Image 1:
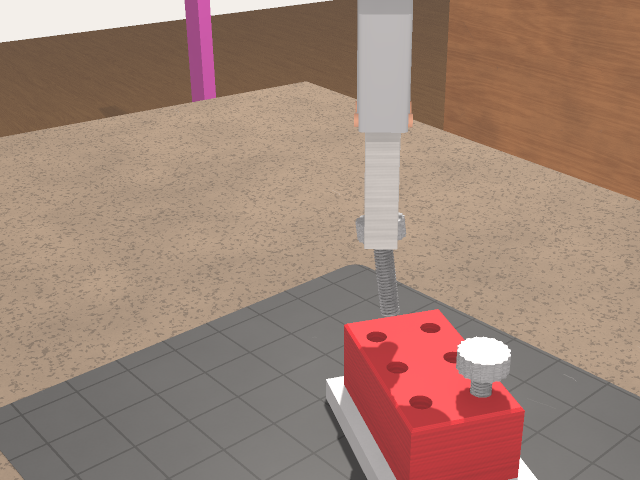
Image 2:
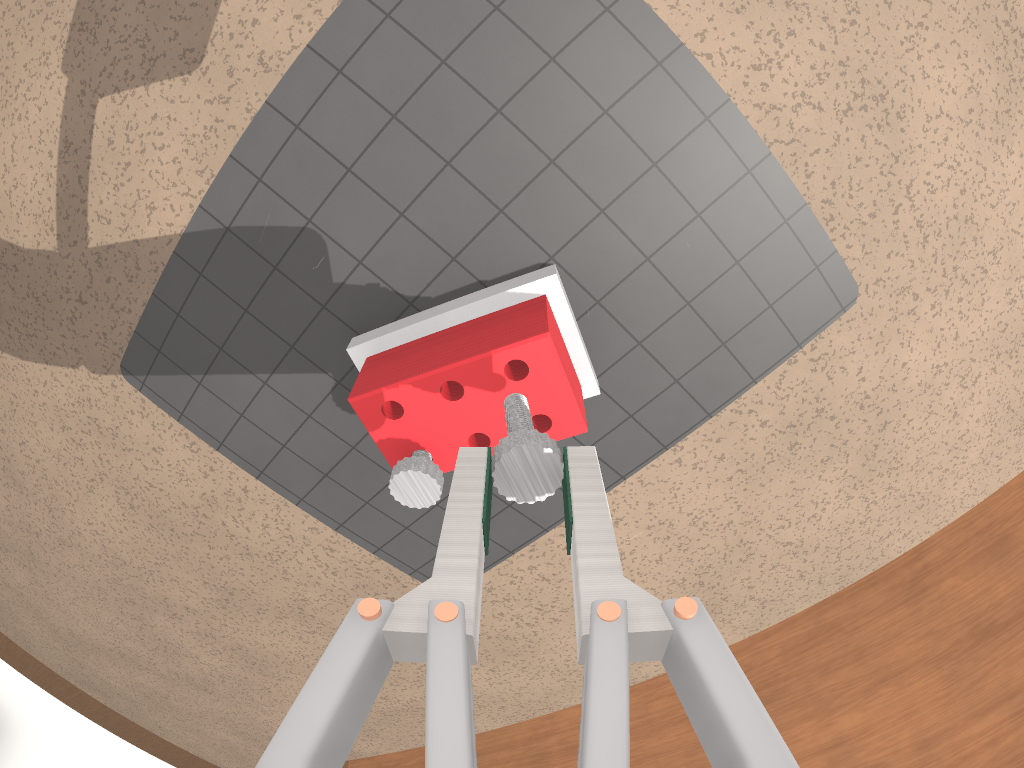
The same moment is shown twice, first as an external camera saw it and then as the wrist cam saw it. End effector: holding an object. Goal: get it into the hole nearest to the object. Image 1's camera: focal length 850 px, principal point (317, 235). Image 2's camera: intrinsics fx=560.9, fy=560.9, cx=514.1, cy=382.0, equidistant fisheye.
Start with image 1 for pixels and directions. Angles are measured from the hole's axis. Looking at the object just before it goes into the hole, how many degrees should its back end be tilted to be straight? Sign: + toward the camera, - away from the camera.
+5.6°
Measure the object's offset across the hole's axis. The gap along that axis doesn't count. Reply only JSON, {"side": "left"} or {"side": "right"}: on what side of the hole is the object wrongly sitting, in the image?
{"side": "right"}
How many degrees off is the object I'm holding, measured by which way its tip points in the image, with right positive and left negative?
7.1°
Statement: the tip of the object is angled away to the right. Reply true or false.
true
